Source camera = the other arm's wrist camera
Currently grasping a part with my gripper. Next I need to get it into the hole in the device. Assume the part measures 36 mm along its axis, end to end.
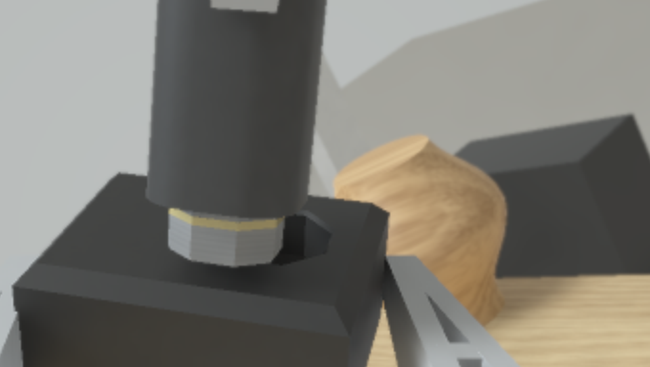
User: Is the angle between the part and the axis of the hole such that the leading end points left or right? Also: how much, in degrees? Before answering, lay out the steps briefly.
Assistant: Leading end at [224, 250]
20 mm back along its center line: [240, 53]
If it were straight, that would be at [225, 62]
The difference has a component of 13.3 px right
At about 10.46 px/mm, that's 13.3 / 10.46 = 1.3 mm
Its back end leans asin(1.3 / 20) = 4° that way, so its leading end points left
Answer: 4° left
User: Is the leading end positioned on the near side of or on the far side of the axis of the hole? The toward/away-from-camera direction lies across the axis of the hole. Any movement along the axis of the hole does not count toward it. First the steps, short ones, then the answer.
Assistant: Leading end at [224, 250], hole at [270, 233]
Gap along the axis ≈ 1.7 mm
Pushed straight in, it lands at [224, 265]
Its miss has a component of 32.3 px to the near side
Scale that way ≈ 4.42 px/mm
Offset = 32.3 / 4.42 = 7.3 mm
Answer: near side
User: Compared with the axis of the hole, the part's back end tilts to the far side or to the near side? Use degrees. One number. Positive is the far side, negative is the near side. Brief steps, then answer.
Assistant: If it were straight, the part would be seen about 62° from end-on
It's seen about 74° from end-on
Its back end leans 74 - 62 = 12° to the far side, so its leading end points to the near side
Answer: 12
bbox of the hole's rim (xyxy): [211, 207, 330, 262]
